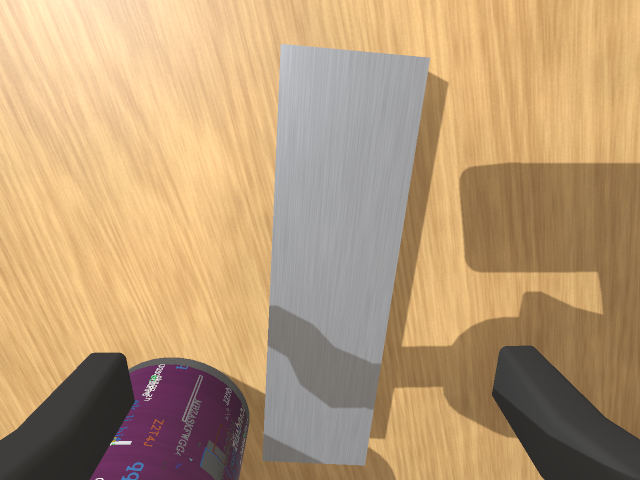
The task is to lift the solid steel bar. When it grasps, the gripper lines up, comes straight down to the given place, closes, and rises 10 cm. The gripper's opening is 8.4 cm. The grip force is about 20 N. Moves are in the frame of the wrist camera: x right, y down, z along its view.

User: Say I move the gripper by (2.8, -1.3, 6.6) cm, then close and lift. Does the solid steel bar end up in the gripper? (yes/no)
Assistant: no

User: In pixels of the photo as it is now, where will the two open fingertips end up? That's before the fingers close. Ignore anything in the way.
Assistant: (281, 289) and (494, 286)
